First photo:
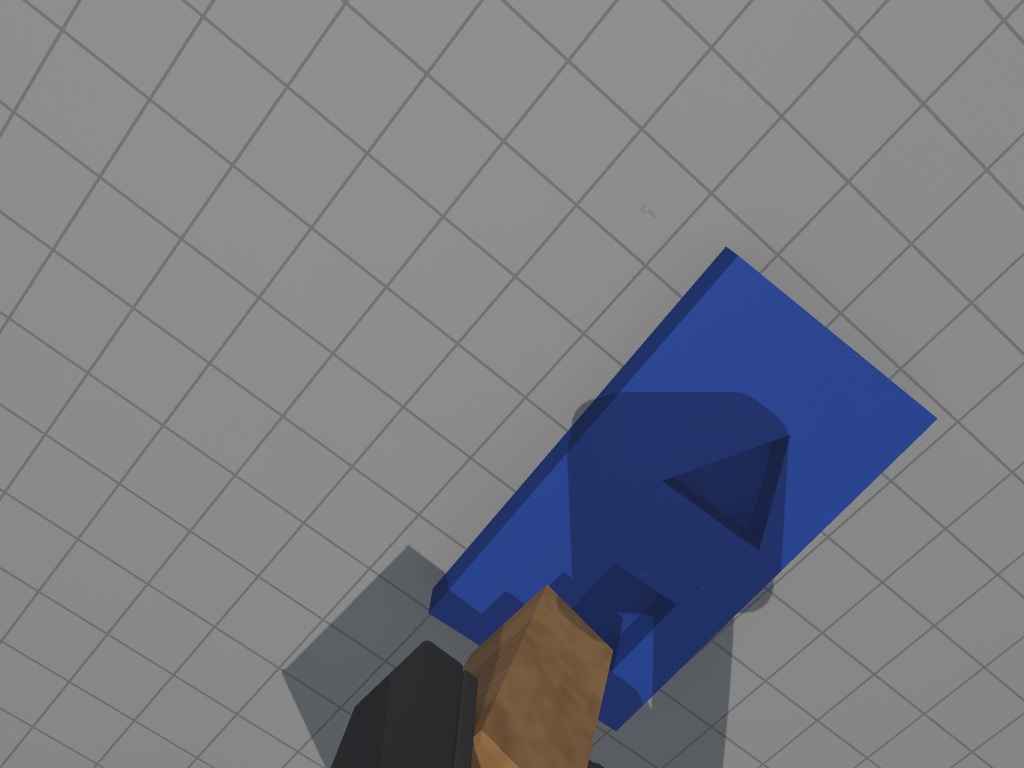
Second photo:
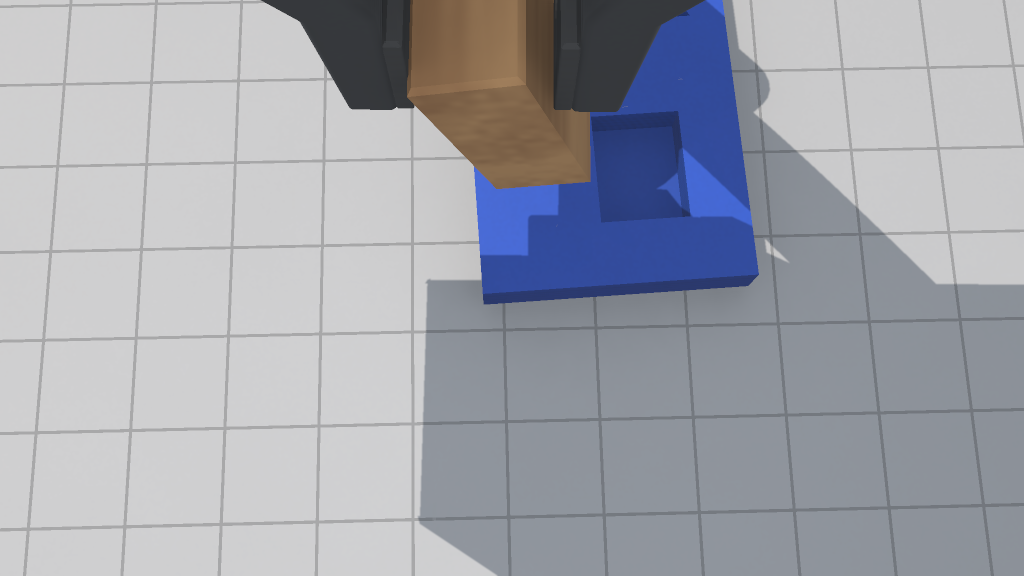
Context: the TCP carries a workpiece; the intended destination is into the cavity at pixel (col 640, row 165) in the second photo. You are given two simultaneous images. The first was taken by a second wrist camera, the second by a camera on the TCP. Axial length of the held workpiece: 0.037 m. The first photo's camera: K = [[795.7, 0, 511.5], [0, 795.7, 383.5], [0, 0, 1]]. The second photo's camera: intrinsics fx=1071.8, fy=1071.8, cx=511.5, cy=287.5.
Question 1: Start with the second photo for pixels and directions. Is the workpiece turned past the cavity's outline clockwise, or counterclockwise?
clockwise
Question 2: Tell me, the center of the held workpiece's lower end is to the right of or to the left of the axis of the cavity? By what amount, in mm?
Left, 15.4 mm
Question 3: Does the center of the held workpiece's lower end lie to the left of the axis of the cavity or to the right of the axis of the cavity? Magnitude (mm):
Left, 15.4 mm
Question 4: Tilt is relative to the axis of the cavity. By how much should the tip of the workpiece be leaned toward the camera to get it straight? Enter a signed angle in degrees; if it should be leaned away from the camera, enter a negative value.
6°
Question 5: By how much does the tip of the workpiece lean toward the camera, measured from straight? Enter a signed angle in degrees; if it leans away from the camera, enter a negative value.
-6°
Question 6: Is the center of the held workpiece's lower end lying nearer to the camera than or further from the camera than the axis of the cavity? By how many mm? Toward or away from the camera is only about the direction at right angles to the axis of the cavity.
Nearer, 5.6 mm
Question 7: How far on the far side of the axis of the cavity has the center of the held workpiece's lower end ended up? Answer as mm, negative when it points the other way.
-5.6
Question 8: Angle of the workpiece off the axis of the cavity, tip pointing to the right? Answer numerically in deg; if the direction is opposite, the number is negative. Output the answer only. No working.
15
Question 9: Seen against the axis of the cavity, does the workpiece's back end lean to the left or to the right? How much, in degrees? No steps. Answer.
Left, 15°
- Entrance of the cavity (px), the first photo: x=613, y=618
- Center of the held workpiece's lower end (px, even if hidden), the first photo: x=541, y=649
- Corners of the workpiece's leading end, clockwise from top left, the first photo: x=478, y=652, x=548, y=589, x=606, y=647, x=534, y=708
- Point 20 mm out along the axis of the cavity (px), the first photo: x=627, y=698
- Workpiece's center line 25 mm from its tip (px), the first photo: x=500, y=753
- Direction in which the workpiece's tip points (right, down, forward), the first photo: [0.23, -0.18, 0.95]
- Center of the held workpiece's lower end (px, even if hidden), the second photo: x=544, y=128
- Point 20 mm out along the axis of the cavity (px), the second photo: x=657, y=117
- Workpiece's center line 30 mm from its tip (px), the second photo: x=483, y=41
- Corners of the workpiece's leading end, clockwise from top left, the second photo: x=503, y=80, x=585, y=72, x=586, y=178, x=502, y=185
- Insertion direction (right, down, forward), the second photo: [-0.01, 0.24, 0.97]
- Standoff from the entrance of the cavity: 20.5 mm
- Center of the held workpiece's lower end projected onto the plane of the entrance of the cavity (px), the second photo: x=539, y=177
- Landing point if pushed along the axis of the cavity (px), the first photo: x=538, y=573
